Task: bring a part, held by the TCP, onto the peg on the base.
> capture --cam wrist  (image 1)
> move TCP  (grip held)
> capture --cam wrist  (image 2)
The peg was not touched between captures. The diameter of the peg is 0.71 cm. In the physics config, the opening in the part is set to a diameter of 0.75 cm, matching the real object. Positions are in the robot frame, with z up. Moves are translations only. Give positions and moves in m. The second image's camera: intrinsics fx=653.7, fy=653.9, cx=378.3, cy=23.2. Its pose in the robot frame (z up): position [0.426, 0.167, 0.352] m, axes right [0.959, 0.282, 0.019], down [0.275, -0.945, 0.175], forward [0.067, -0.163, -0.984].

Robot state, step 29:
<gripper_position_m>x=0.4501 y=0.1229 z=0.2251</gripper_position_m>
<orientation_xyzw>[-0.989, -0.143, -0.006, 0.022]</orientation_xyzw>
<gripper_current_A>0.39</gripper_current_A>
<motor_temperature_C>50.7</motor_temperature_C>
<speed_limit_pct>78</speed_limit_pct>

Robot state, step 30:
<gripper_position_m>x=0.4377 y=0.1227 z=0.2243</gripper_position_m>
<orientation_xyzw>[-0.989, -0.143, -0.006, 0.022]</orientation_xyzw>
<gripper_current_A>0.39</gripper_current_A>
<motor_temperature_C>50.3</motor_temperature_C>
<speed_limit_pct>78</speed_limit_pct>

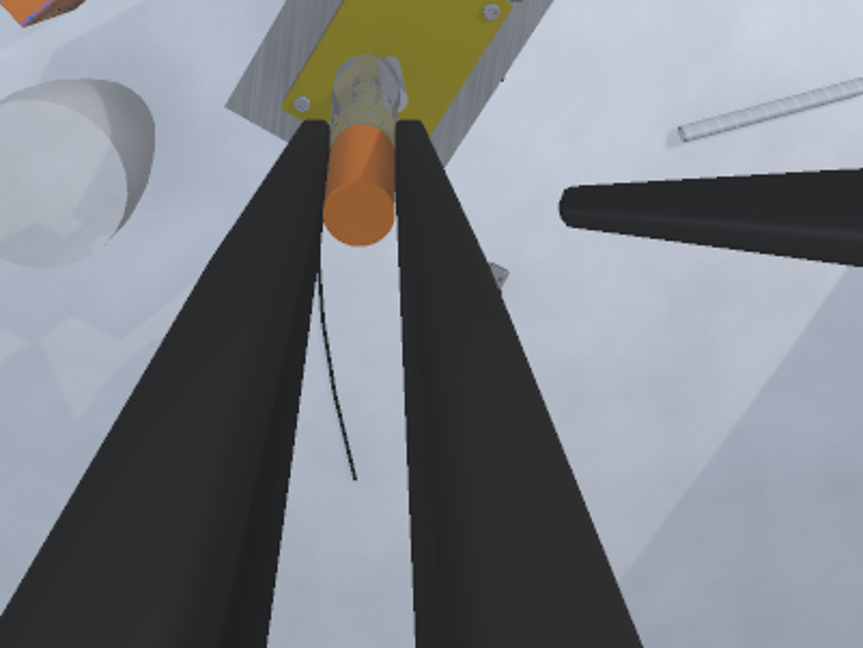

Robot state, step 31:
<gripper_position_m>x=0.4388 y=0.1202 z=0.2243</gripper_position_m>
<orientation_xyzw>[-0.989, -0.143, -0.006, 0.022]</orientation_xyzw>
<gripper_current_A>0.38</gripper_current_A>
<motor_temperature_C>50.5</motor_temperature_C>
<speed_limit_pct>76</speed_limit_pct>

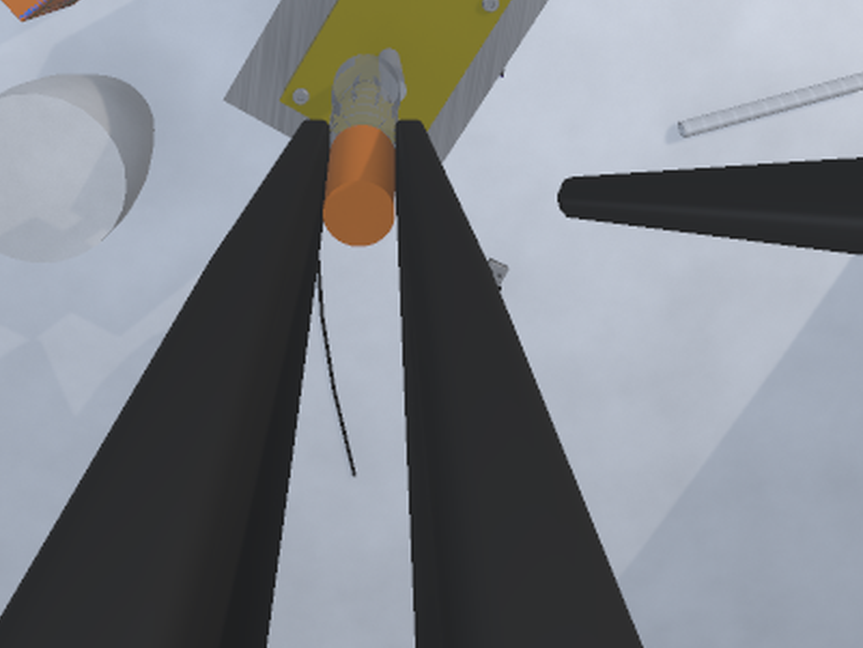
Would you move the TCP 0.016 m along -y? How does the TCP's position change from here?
x=0.0000 y=-0.0160 z=0.0000
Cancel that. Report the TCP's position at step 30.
x=0.4377 y=0.1227 z=0.2243
